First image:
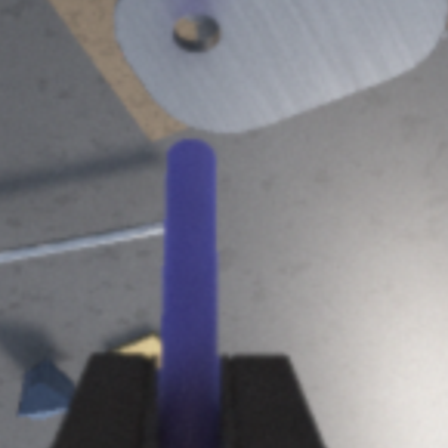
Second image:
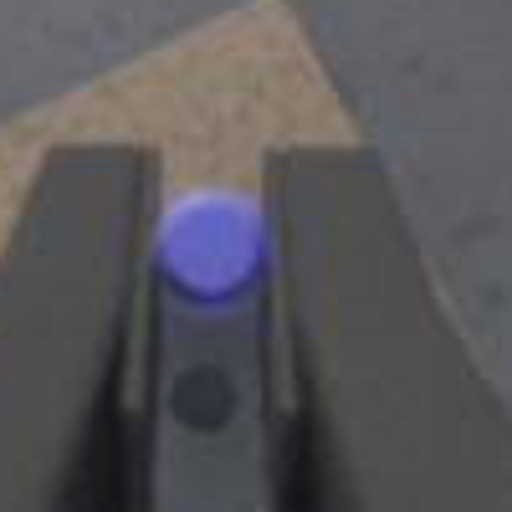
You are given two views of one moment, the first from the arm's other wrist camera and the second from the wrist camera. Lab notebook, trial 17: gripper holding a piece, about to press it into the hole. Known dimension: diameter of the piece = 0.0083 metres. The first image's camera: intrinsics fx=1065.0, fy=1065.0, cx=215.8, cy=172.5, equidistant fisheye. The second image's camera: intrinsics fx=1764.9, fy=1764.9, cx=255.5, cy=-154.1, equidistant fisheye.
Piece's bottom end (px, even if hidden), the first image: [191, 153]
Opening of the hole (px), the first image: [196, 33]
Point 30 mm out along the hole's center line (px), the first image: [196, 150]
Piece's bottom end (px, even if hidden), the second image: [210, 282]
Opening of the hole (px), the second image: [203, 400]
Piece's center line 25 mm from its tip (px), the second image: [210, 273]
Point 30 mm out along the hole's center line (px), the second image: [202, 409]
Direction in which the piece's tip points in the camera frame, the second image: [-0.03, 0.28, 0.96]
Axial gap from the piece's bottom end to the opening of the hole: 15.6 mm
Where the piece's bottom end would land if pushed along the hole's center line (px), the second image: [210, 287]
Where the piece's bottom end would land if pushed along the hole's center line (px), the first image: [191, 95]

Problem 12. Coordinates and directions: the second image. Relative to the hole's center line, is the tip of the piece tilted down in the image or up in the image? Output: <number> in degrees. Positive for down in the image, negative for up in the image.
0

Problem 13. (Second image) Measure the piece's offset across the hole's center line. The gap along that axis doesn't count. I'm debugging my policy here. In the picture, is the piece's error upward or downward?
Upward

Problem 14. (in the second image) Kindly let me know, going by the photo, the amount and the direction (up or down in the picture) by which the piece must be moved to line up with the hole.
Down, 13.8 mm

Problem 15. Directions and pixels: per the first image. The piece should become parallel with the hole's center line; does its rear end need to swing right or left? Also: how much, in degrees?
0 degrees

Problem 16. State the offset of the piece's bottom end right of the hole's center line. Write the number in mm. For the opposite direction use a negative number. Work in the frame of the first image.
-0.8
